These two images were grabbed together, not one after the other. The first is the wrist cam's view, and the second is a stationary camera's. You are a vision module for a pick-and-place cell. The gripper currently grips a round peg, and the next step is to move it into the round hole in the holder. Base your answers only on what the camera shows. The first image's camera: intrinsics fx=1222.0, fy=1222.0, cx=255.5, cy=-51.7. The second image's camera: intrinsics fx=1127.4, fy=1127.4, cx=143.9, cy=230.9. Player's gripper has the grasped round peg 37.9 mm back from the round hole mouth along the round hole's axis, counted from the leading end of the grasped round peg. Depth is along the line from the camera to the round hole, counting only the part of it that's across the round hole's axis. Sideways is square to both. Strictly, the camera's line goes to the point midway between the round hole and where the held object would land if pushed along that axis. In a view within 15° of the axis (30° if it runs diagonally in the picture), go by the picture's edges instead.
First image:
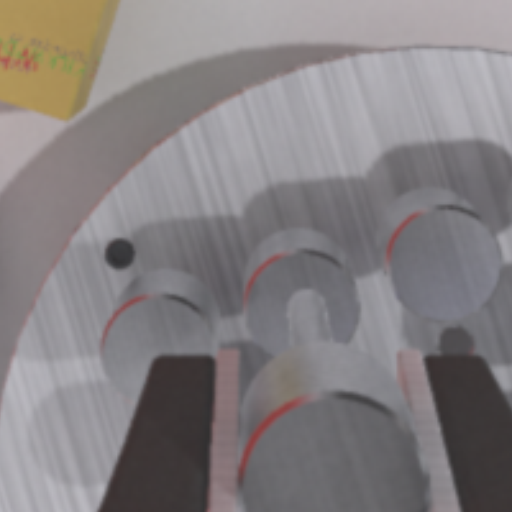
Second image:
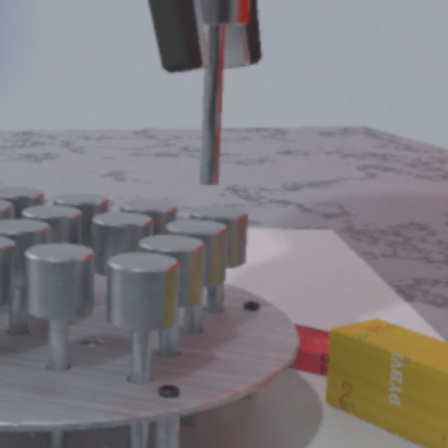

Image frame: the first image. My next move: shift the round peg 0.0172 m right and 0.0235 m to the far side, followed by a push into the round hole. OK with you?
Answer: Yes. It's already straight, so go ahead.
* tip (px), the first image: (306, 307)
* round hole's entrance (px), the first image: (455, 344)
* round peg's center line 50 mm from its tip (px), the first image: (332, 480)
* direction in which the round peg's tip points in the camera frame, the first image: [0.00, 0.02, 1.00]
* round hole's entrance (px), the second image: (91, 341)
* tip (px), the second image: (209, 183)
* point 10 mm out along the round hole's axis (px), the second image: (92, 302)
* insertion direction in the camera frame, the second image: [-0.03, 0.98, 0.22]
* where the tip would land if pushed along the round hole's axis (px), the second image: (202, 332)
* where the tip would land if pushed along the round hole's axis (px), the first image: (296, 238)
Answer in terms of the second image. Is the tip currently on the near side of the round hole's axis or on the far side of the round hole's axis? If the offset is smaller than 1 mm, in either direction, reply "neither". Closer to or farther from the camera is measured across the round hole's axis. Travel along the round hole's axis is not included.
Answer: far side
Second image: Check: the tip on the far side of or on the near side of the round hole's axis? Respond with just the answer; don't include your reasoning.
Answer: far side
